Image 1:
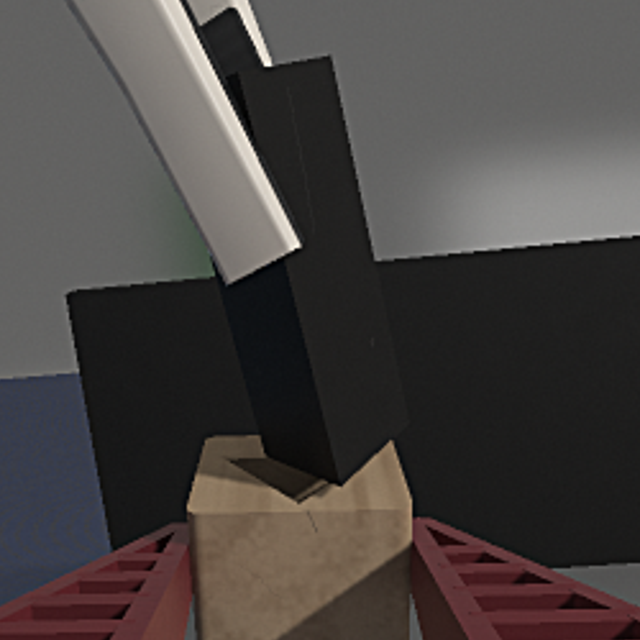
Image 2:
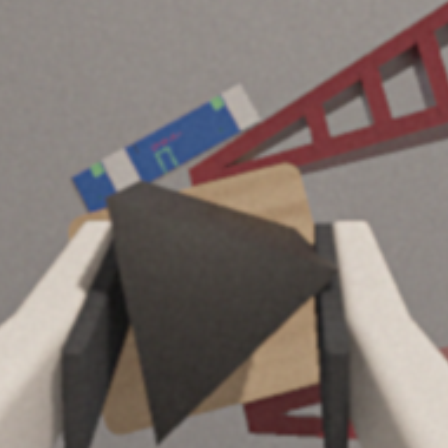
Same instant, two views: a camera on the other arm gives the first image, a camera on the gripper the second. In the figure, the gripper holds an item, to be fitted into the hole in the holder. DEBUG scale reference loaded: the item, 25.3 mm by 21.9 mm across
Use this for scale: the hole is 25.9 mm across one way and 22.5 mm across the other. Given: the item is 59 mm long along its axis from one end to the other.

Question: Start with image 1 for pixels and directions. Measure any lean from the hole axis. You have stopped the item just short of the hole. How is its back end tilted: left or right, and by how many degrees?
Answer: Left, 13°
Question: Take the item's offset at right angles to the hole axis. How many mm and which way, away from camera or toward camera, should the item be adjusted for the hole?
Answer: 1 mm away from the camera.
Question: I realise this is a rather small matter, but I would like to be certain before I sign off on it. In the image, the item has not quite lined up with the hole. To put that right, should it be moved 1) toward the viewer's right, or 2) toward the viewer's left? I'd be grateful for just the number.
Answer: 2
